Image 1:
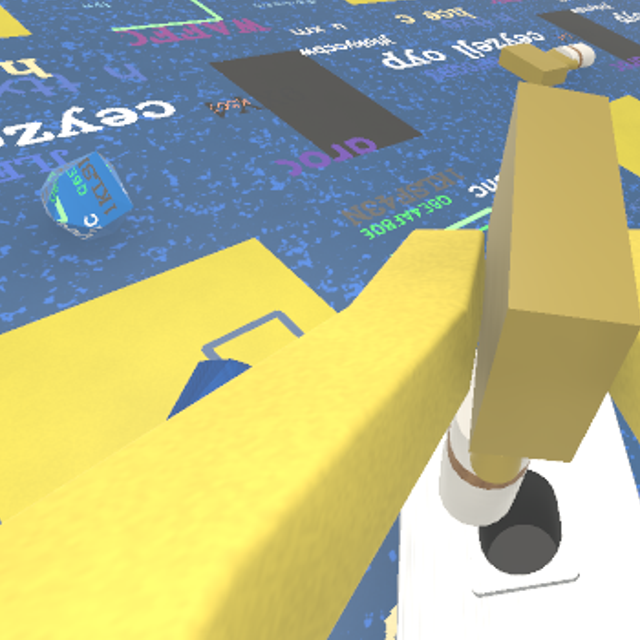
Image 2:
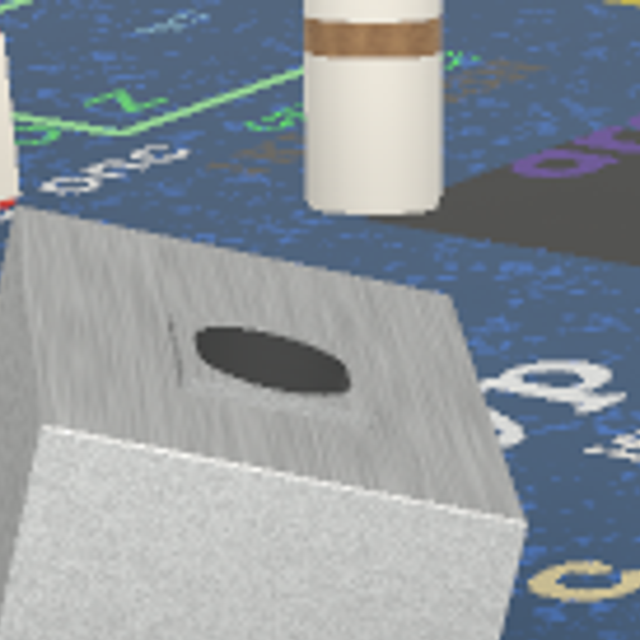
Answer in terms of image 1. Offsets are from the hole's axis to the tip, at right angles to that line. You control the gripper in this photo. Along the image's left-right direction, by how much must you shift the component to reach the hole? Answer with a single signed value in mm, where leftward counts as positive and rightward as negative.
-7 mm
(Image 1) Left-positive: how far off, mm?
7 mm
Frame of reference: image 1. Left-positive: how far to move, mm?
-7 mm
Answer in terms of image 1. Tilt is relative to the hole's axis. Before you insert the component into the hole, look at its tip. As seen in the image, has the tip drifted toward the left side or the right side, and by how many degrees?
The left side, 12 degrees
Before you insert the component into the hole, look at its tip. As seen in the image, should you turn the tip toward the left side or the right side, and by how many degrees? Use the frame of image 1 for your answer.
The right side, 12 degrees
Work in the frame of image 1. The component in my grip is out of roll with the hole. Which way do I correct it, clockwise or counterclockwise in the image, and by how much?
Counterclockwise, by 8°.
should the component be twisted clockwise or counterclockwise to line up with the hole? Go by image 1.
counterclockwise
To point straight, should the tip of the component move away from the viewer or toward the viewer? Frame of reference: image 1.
toward
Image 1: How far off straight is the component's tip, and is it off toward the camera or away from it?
8°, away from the camera
